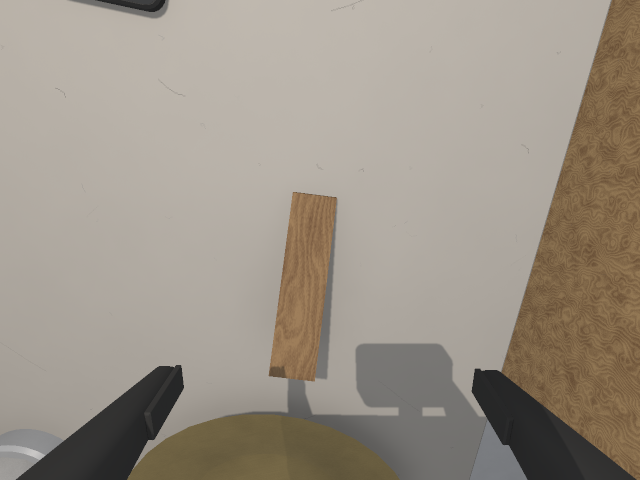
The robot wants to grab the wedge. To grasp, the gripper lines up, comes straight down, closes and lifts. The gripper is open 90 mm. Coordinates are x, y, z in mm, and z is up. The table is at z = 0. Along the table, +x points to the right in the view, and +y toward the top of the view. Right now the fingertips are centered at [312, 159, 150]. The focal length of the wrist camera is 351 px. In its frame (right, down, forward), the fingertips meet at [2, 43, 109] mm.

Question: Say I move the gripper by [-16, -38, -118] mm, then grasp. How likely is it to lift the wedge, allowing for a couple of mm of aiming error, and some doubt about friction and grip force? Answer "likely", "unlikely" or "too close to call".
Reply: too close to call

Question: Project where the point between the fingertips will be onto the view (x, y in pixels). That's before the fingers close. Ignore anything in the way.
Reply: [302, 312]

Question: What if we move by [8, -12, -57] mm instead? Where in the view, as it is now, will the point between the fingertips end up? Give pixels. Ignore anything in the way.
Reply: [344, 321]

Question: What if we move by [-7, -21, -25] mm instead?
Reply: [309, 381]

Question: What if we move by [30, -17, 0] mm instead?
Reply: [420, 423]

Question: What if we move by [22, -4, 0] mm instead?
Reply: [398, 390]
